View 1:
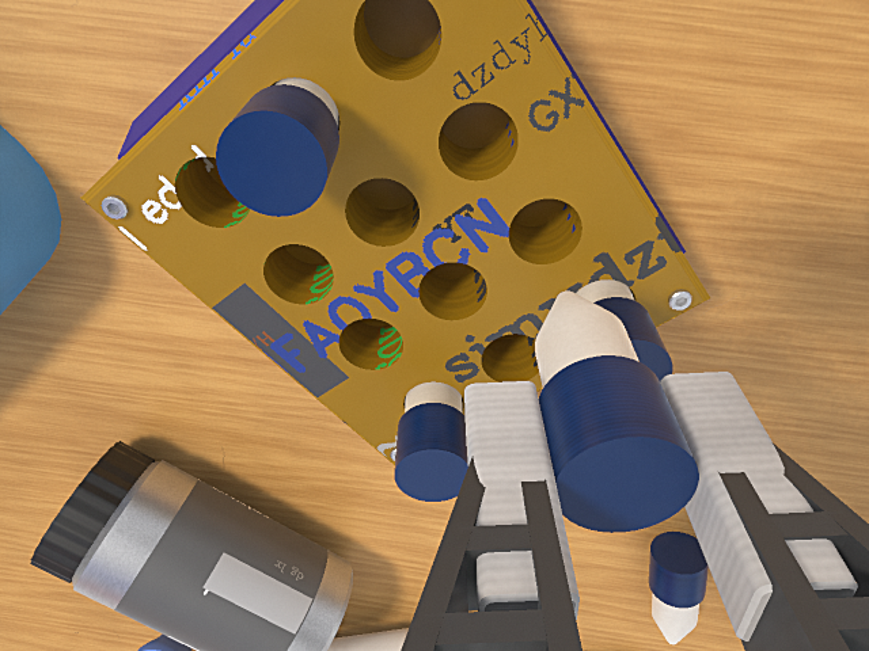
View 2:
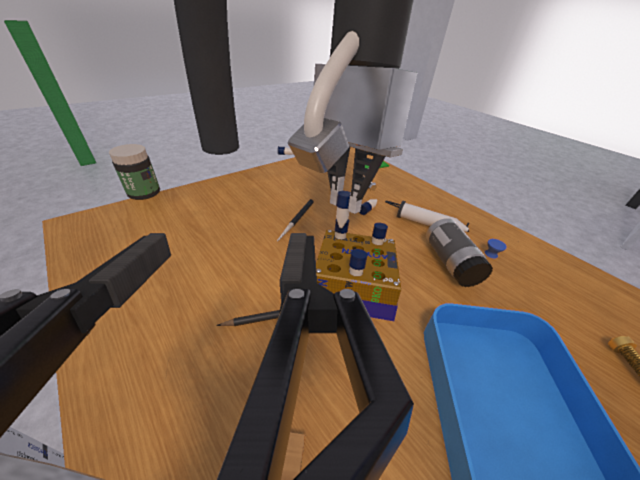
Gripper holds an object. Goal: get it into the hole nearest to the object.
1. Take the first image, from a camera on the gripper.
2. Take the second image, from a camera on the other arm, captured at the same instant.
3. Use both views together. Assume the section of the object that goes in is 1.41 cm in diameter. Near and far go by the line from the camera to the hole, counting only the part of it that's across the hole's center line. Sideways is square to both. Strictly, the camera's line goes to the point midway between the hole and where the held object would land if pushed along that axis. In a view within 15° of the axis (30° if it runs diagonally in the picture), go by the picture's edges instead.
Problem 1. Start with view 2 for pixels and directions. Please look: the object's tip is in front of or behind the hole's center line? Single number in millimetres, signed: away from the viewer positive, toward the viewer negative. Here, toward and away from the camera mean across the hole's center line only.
0
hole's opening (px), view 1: (545, 232)
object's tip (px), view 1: (566, 299)
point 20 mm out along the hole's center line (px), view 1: (560, 284)
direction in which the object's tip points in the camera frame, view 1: [0.00, -0.58, 0.82]
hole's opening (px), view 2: (338, 245)
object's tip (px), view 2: (340, 227)
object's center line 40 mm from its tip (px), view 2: (345, 194)
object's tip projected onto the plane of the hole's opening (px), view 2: (338, 245)
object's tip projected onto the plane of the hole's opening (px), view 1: (545, 232)
